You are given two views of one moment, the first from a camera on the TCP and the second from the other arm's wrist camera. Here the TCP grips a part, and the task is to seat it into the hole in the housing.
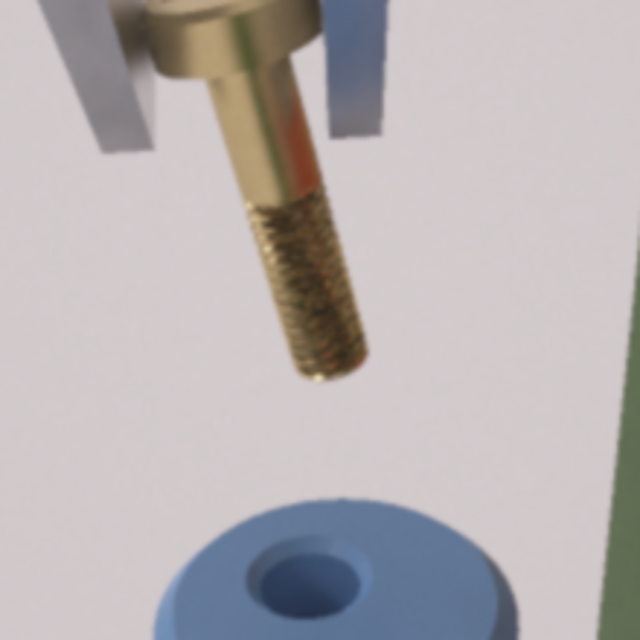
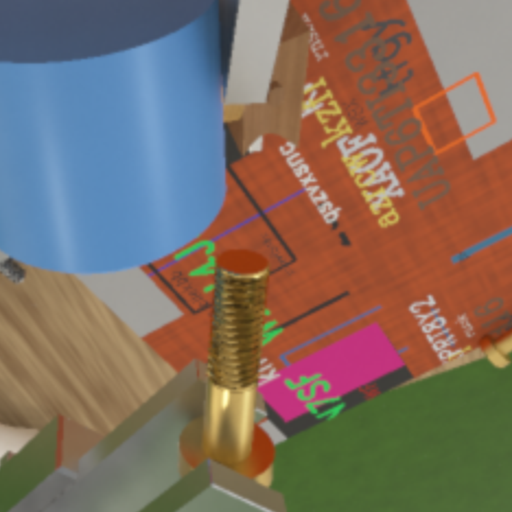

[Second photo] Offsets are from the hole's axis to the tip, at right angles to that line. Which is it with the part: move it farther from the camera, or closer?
Move it closer to the camera, 4.8 mm.
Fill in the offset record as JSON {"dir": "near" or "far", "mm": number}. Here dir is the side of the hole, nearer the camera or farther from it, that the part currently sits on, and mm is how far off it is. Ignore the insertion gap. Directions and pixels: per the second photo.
{"dir": "far", "mm": 4.8}
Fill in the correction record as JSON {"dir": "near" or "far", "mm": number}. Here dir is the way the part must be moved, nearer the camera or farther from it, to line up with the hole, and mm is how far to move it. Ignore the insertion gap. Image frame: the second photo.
{"dir": "near", "mm": 4.8}
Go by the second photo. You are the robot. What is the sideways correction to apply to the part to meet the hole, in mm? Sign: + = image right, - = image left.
-19.4 mm
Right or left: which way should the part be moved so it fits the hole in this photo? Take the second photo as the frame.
left
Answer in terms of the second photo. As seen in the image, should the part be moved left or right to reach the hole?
Left
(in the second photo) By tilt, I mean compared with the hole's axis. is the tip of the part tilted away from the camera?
yes
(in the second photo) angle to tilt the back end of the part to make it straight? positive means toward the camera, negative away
-11°
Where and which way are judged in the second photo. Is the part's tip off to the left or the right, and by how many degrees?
The right, 7°
